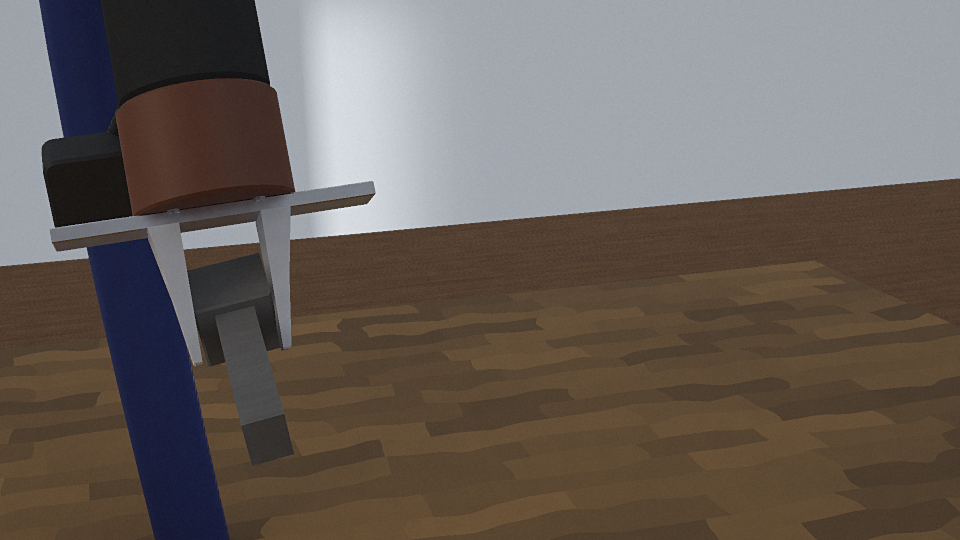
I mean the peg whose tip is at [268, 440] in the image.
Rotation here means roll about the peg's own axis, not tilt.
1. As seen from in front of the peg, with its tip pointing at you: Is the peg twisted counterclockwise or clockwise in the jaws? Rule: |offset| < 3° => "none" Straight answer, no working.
Counterclockwise
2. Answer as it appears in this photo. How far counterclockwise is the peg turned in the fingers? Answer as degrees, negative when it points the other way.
6
